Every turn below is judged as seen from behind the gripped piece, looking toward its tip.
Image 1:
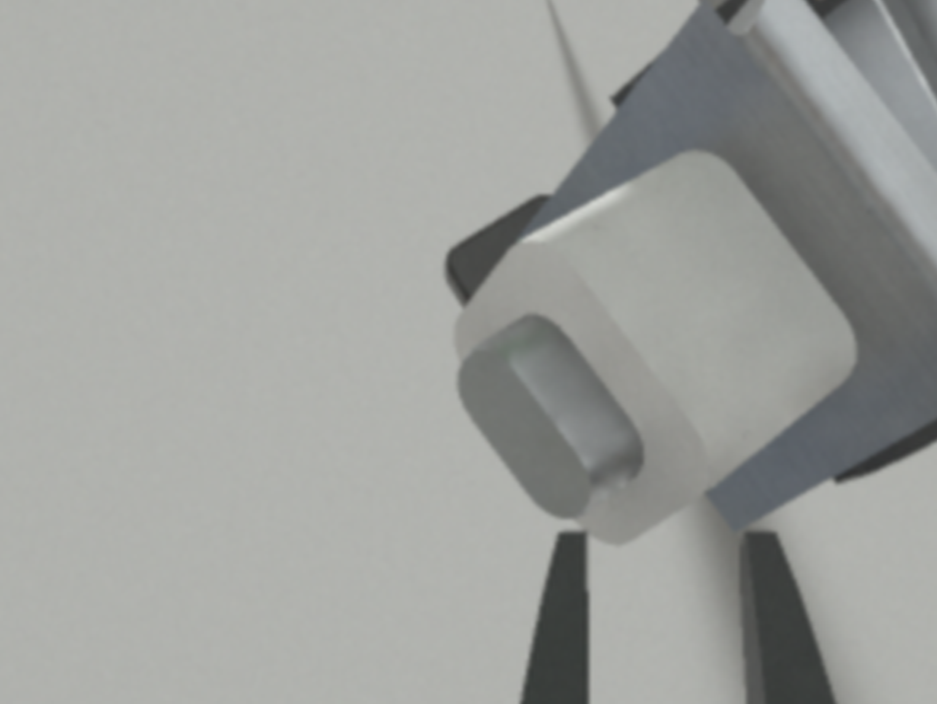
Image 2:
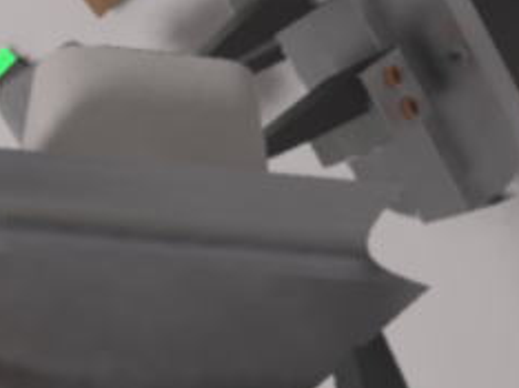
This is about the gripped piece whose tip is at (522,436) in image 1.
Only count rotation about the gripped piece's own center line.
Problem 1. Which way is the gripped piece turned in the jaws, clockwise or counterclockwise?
Clockwise
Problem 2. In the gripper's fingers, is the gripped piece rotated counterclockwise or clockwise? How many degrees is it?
9 degrees clockwise
